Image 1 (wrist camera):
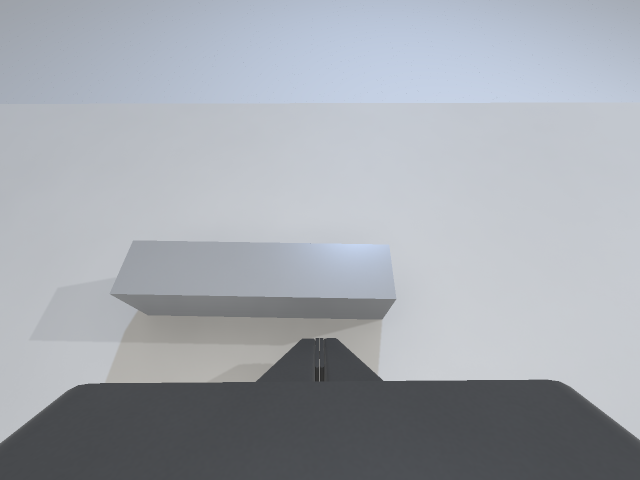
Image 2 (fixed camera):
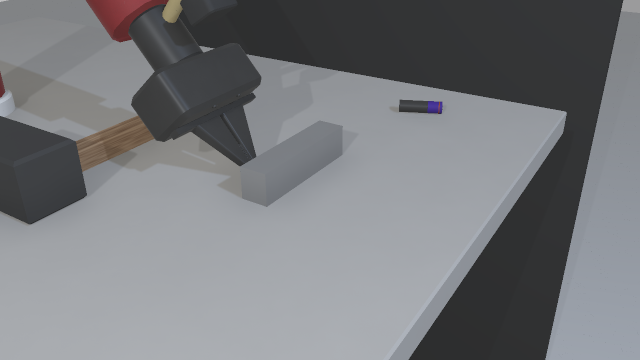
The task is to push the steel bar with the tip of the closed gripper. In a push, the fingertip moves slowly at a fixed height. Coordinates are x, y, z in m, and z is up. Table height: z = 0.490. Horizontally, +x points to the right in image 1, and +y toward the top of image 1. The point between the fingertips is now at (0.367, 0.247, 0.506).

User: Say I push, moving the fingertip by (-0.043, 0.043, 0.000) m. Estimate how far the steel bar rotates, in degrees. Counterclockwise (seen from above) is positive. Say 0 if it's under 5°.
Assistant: 0

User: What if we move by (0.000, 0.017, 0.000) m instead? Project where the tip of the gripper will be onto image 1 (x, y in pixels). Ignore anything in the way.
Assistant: (319, 308)

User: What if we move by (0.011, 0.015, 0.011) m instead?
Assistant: (344, 303)
